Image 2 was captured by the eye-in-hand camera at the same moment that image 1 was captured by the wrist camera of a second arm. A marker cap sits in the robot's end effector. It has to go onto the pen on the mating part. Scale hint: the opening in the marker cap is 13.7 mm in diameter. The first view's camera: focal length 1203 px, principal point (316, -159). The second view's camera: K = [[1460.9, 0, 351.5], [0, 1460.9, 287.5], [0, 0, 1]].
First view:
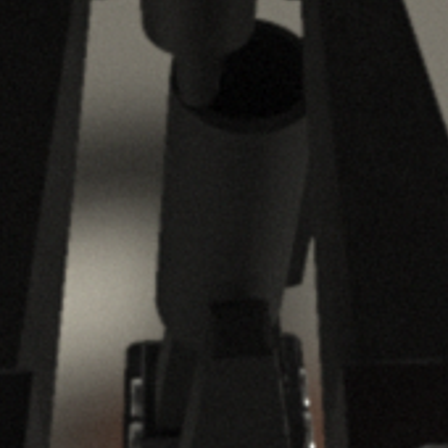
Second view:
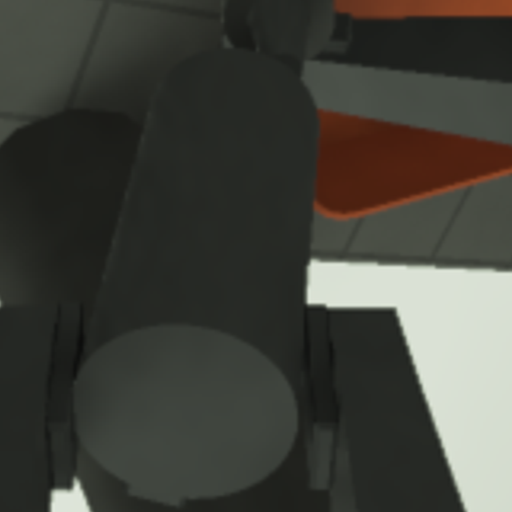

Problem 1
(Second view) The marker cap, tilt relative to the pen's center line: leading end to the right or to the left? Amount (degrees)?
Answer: Right, 6°

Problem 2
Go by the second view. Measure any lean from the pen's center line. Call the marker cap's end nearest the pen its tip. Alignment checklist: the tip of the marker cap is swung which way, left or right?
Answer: right

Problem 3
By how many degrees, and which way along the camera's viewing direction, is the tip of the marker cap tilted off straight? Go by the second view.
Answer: 4° away from the camera

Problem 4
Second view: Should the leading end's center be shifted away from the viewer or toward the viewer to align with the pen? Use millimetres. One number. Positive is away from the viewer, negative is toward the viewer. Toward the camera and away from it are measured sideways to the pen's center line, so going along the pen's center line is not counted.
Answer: -5.0

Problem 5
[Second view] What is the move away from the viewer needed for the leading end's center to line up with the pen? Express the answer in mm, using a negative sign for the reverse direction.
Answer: -5.0
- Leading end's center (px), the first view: (246, 71)
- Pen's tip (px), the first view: (198, 94)
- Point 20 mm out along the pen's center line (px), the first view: (198, 222)
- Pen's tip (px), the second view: (283, 70)
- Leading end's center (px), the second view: (234, 123)
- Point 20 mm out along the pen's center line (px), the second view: (293, 188)
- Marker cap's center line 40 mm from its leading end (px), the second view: (190, 380)
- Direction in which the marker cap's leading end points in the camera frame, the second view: [0.02, -0.58, 0.81]
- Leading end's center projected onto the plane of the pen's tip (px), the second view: (234, 116)
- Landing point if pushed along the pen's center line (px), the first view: (247, 62)

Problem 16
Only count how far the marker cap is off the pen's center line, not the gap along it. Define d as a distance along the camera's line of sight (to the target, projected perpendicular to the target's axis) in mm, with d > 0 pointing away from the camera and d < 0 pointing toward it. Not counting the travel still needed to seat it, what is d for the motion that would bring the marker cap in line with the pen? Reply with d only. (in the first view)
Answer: -4.9

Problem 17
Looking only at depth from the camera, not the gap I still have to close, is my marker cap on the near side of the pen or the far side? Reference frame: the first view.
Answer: It's on the far side.
